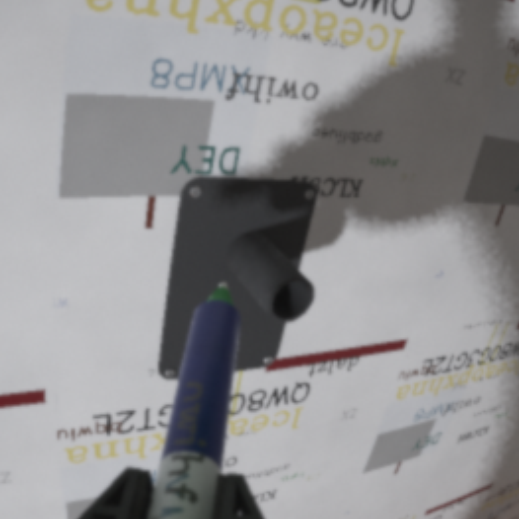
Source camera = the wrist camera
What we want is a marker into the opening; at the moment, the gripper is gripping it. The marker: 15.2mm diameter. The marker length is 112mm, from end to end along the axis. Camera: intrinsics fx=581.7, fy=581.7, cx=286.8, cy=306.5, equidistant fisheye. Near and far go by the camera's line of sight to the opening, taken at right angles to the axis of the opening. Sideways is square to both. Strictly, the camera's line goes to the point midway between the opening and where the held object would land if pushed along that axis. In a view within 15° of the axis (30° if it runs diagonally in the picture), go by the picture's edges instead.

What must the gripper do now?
Tilt the marker's tail end 24.2° right and 16.0° away from the camera, pivoting on its leading end. Shift the marker 14.7 mm right and 31.9 mm away from the camera. Then slide it straight in.
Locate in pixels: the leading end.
(224, 283)
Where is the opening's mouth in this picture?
(291, 300)
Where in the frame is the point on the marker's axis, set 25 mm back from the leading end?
(215, 328)
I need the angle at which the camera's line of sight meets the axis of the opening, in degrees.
44.0°
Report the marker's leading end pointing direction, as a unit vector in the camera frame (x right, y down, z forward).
[0.02, -0.58, 0.81]
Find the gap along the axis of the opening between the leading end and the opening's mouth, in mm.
4.9 mm
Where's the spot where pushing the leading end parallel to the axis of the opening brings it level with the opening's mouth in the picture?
(218, 276)
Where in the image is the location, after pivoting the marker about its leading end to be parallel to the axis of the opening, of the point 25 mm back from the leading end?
(254, 323)
